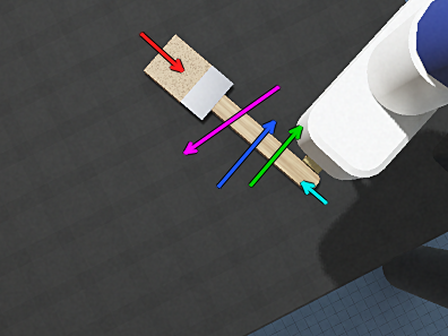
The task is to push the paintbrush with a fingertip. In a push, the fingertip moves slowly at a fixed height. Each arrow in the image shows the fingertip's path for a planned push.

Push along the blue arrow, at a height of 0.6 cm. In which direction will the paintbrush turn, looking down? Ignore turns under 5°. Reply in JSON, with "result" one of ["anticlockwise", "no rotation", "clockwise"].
{"result": "anticlockwise"}
